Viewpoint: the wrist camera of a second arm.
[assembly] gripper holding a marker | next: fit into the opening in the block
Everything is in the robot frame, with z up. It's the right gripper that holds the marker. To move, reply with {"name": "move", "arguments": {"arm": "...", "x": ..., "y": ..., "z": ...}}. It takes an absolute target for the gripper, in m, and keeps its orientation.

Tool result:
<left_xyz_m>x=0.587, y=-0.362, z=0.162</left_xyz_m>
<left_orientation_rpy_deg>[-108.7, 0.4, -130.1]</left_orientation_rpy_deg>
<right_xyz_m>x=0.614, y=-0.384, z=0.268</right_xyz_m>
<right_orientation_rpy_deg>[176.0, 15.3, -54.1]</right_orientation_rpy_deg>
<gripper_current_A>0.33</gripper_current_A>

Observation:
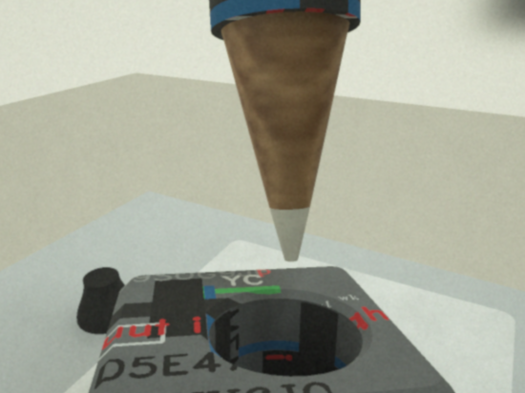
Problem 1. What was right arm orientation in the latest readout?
[176.0, 15.3, -54.1]
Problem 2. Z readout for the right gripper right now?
0.268
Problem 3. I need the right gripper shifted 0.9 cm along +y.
{"name": "move", "arguments": {"arm": "right", "x": 0.614, "y": -0.375, "z": 0.268}}
